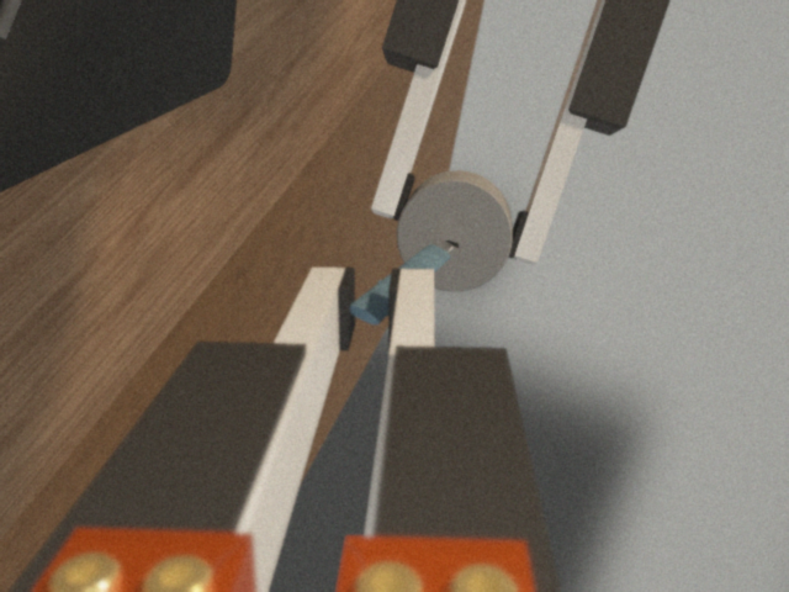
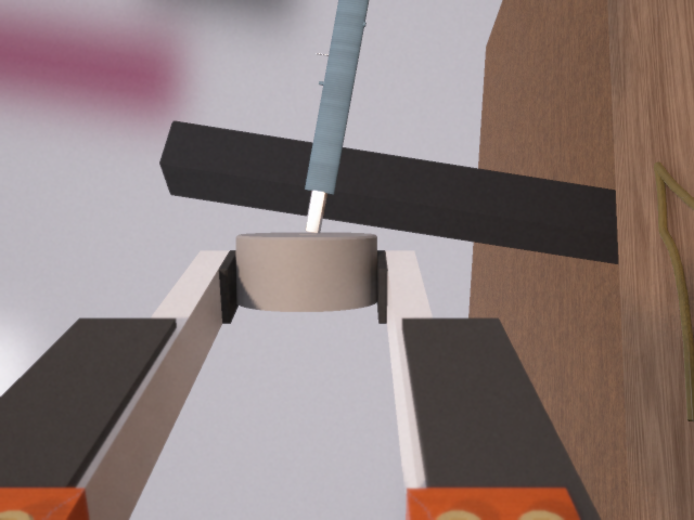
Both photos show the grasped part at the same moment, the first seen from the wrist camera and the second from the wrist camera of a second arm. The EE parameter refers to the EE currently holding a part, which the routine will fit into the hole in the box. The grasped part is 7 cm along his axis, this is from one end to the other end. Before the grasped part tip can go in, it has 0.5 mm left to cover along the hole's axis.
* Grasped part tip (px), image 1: (447, 244)
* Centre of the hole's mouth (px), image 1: (451, 243)
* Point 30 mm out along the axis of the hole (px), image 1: (444, 273)
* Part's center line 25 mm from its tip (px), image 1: (424, 264)
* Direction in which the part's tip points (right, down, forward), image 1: [0.29, -0.27, 0.92]
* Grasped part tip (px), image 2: (312, 232)
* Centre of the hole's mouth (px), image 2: (307, 234)
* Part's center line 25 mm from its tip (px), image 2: (330, 129)
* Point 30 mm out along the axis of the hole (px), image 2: (306, 107)
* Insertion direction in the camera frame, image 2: [0.00, 1.00, 0.08]
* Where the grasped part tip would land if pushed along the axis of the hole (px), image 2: (312, 234)
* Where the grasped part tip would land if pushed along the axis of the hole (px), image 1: (448, 243)
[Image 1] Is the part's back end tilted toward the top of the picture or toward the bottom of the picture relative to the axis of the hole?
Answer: Up
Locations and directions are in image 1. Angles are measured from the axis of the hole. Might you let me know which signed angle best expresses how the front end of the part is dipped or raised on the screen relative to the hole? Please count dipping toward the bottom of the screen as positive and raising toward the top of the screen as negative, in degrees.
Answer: +2°
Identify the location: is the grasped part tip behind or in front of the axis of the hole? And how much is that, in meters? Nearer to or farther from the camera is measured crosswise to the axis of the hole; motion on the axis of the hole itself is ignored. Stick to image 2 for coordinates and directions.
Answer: 0.0003 m behind
